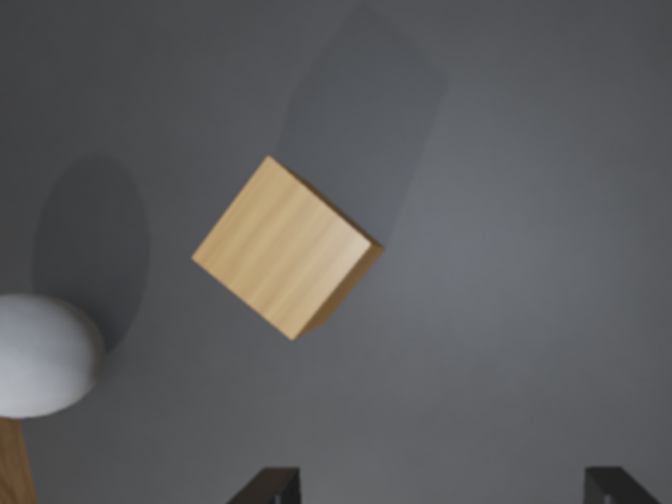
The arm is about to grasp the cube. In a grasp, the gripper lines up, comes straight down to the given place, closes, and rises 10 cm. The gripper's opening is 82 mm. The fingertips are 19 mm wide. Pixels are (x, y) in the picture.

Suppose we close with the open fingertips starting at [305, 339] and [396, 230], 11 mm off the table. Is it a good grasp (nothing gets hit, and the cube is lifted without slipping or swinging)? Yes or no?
Yes
